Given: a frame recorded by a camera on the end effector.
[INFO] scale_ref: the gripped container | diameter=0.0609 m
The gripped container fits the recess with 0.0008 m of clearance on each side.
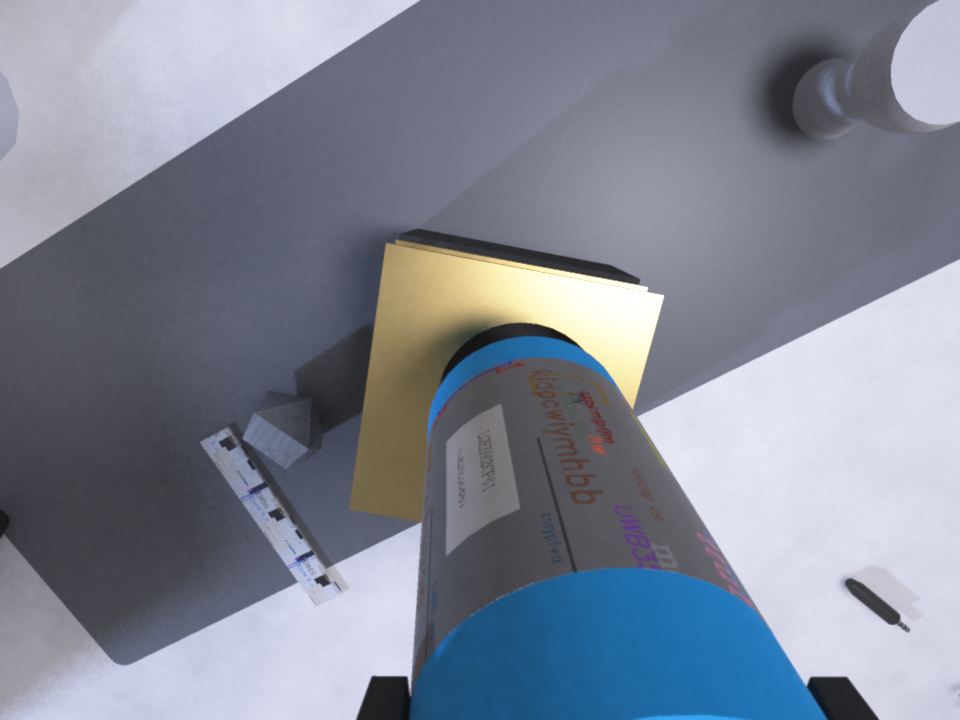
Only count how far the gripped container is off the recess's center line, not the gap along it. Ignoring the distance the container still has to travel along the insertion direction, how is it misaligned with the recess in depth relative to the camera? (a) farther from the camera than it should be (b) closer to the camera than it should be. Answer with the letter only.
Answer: b
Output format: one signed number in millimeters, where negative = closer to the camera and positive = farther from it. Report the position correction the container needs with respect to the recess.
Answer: 5.2
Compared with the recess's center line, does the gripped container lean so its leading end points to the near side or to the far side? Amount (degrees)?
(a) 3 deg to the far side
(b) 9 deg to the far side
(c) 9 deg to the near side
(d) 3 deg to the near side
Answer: c
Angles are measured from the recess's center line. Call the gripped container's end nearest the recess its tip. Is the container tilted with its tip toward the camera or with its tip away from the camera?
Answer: It's tilted 9° with its tip toward the camera.
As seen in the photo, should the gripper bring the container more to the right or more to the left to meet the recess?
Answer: It should bring it more to the left.
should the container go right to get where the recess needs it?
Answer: no
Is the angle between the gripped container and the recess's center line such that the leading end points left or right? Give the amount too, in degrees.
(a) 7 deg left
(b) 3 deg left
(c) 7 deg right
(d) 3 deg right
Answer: b
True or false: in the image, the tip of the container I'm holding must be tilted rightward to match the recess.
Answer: True
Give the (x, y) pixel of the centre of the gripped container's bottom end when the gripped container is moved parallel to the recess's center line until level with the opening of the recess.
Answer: (520, 390)
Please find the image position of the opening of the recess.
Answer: (519, 404)
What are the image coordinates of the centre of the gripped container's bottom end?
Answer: (525, 424)
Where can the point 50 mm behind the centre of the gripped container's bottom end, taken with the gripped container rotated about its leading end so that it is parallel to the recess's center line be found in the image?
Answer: (538, 505)
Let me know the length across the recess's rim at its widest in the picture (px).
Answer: 166 px
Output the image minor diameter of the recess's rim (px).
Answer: 156 px
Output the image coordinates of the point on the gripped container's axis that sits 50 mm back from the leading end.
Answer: (552, 531)
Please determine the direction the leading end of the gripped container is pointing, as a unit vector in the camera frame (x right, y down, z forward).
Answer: [-0.05, -0.39, 0.92]
